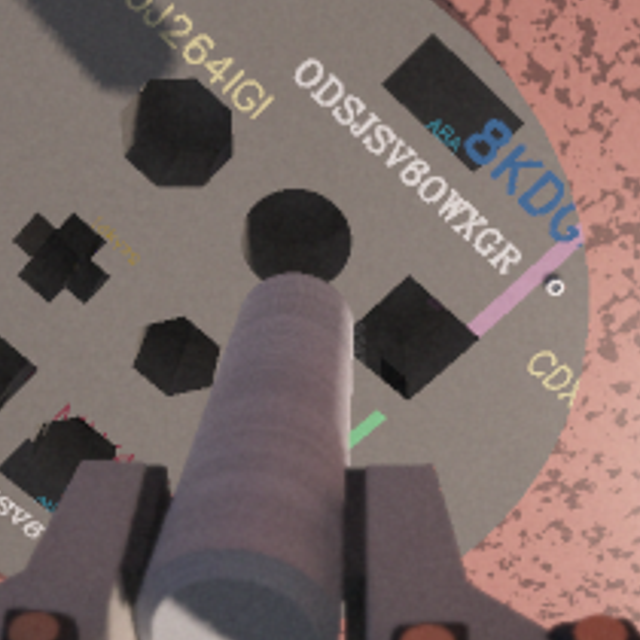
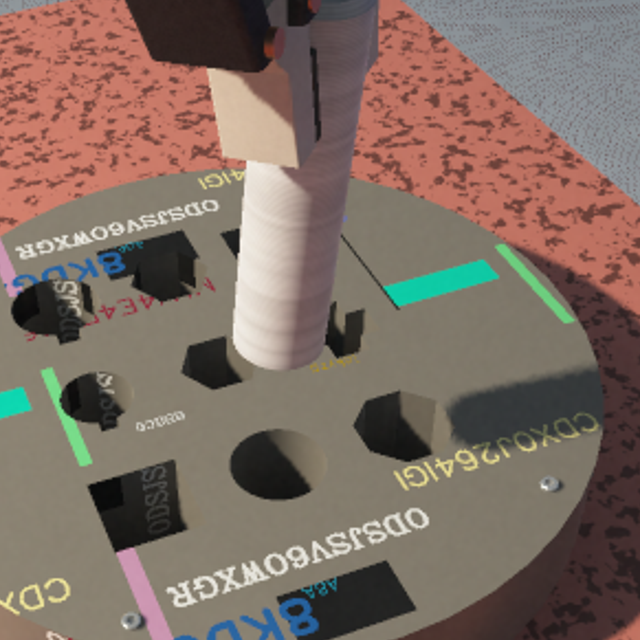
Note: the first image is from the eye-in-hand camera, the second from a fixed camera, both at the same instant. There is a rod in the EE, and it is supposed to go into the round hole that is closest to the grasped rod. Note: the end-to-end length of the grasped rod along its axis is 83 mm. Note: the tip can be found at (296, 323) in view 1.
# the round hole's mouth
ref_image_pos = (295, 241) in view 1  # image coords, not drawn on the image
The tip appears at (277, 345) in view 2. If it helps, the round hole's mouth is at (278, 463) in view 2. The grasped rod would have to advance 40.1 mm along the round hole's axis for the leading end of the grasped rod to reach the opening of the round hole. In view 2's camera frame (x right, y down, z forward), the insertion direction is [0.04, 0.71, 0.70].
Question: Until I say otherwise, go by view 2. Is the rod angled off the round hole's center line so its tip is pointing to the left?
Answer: Yes
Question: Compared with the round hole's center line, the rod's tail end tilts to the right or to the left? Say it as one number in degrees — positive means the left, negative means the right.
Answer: -5
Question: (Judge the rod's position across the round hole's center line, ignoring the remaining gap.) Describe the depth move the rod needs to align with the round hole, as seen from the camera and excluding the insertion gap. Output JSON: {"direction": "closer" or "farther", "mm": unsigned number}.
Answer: {"direction": "farther", "mm": 3}
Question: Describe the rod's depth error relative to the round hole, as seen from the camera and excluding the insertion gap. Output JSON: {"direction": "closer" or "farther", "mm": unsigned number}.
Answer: {"direction": "closer", "mm": 3}
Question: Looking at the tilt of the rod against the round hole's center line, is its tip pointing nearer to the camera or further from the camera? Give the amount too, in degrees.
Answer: 1° further
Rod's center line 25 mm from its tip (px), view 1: (284, 386)
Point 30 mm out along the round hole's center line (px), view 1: (286, 303)
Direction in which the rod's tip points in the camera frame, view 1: [0.03, -0.17, 0.98]
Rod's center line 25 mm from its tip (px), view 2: (288, 253)
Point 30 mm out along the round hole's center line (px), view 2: (278, 371)
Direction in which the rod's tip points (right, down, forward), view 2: [-0.05, 0.69, 0.72]
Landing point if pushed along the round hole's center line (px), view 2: (278, 471)
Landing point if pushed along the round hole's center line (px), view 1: (307, 237)
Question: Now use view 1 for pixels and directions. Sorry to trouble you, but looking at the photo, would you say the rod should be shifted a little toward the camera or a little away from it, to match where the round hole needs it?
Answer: away
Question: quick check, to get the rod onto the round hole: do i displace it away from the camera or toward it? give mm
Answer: away from the camera, 1 mm
